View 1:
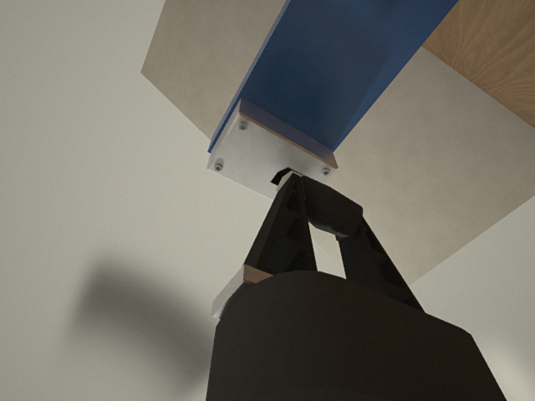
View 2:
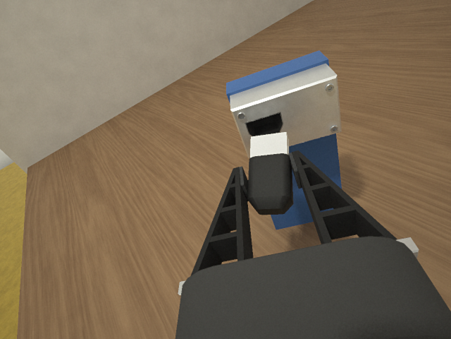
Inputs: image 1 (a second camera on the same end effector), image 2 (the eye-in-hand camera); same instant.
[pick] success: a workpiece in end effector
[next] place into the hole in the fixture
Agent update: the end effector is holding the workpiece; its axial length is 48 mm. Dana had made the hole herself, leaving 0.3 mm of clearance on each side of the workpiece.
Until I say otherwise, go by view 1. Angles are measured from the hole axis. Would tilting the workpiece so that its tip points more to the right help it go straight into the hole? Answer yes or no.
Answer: yes
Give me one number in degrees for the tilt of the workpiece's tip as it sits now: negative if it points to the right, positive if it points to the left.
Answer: +24°
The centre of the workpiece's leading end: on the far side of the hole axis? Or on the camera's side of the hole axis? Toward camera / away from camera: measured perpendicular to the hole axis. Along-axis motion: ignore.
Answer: Camera's side
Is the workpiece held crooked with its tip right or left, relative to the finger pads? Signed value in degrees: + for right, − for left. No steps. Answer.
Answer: -12
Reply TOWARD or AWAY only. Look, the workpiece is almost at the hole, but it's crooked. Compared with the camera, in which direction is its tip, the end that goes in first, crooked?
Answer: AWAY
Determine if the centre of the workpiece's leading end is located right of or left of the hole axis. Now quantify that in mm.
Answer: 1.9 mm right
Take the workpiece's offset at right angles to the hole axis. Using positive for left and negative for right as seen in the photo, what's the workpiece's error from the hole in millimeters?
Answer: -1.9 mm
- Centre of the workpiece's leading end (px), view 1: [296, 185]
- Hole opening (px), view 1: [292, 181]
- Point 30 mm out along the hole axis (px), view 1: [296, 213]
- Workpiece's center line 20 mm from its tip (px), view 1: [314, 198]
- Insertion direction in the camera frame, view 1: [-0.01, -0.61, 0.80]
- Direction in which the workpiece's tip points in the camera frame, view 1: [-0.38, -0.38, 0.84]
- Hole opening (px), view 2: [265, 127]
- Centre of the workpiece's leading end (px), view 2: [270, 139]
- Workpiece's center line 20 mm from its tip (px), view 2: [270, 167]
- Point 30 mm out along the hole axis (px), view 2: [271, 152]
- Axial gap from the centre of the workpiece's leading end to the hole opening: 10.2 mm
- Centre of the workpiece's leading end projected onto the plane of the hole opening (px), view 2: [268, 131]
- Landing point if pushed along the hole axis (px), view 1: [295, 176]
